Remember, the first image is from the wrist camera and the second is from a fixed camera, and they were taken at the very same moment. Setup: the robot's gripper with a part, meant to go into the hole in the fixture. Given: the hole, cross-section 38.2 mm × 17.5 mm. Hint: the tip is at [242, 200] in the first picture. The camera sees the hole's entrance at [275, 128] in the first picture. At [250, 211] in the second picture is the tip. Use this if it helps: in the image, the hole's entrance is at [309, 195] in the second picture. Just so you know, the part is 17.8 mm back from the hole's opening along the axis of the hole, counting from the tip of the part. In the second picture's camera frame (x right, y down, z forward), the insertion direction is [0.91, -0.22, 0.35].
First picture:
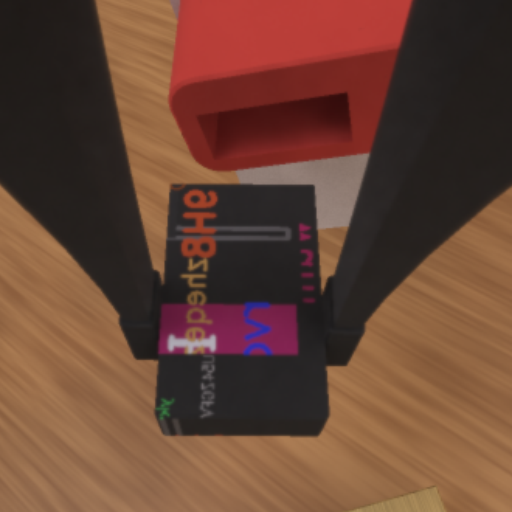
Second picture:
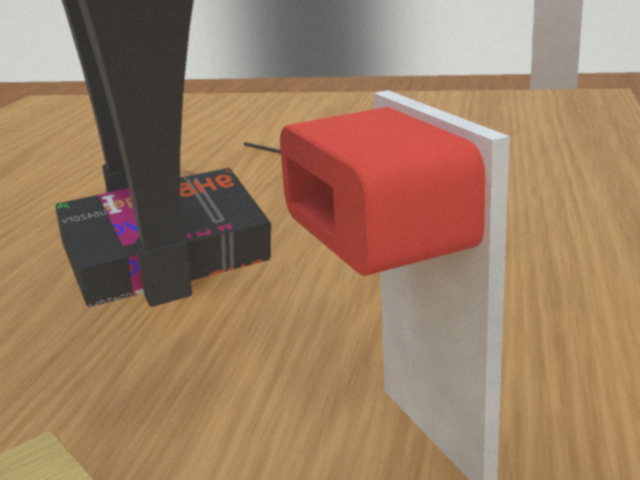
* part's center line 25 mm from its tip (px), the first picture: [241, 285]
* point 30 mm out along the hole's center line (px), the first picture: [274, 225]
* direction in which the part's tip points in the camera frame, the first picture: [0.00, -0.90, 0.44]
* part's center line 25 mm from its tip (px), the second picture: [178, 228]
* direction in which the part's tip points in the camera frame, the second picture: [0.89, -0.23, 0.38]
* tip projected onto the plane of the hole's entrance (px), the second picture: [299, 201]
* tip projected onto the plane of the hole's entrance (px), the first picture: [244, 146]
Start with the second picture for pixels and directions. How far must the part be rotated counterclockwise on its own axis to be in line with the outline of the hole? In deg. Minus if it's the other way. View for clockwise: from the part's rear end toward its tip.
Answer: 14
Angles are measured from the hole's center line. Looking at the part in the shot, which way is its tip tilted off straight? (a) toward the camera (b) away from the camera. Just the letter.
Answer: b
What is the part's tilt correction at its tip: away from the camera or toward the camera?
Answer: The tip needs 2° toward the camera.
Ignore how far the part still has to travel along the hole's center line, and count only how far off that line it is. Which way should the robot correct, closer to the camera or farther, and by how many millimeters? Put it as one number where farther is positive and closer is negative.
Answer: -11 mm
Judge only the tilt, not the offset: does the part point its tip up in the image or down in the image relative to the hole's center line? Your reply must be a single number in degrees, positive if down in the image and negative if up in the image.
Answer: -1
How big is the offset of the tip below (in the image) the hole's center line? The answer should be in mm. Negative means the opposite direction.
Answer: 1
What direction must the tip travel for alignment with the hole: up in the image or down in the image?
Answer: up
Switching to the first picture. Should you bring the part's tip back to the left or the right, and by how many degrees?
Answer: The right, 2°
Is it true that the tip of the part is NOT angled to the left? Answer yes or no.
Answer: no
